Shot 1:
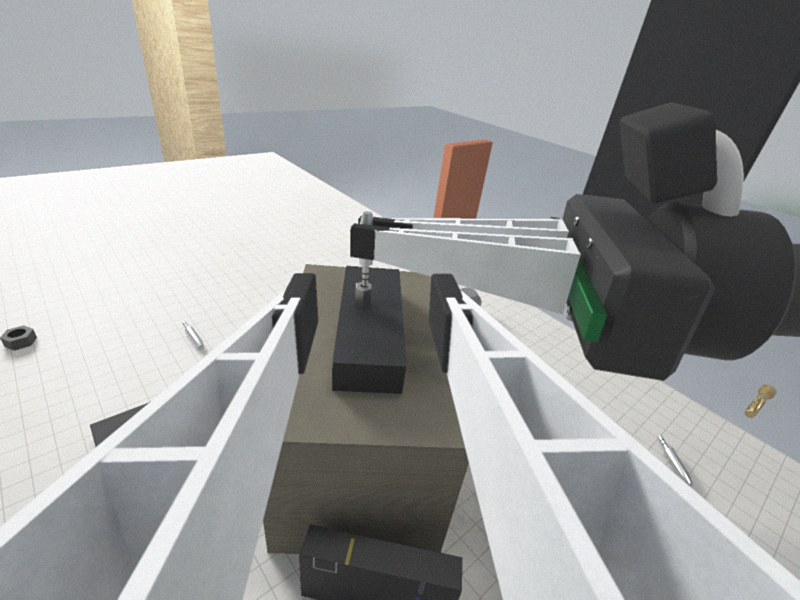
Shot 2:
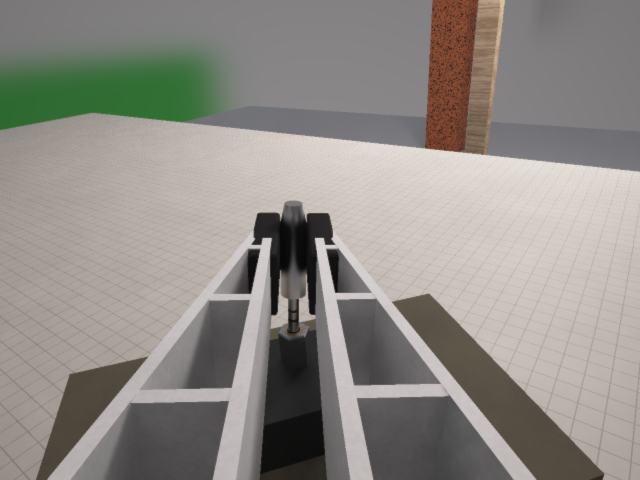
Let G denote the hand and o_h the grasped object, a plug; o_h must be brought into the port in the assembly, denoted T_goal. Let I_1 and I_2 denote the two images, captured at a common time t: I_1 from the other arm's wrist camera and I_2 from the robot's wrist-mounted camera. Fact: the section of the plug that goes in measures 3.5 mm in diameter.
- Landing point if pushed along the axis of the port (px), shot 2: [293, 331]
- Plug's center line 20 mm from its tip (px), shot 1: [366, 253]

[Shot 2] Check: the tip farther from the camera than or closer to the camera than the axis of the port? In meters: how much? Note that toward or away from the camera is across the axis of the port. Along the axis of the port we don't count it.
0.0007 m closer

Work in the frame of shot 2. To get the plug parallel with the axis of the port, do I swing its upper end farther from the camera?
No

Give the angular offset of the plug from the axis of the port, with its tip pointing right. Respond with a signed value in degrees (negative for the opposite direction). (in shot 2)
-5

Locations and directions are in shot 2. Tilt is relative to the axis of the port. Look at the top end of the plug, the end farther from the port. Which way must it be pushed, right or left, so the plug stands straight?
Left
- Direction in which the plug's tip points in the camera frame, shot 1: [-0.07, 0.88, 0.47]
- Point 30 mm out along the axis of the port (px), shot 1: [367, 238]
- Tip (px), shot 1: [365, 285]
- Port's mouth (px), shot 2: [293, 329]
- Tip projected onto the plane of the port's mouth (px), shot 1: [365, 286]
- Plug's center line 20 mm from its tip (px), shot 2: [293, 275]
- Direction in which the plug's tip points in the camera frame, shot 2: [-0.02, 0.92, 0.39]
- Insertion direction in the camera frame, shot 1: [-0.10, 0.83, 0.55]
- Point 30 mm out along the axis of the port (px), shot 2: [285, 248]
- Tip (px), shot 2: [293, 330]
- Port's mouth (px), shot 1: [363, 285]
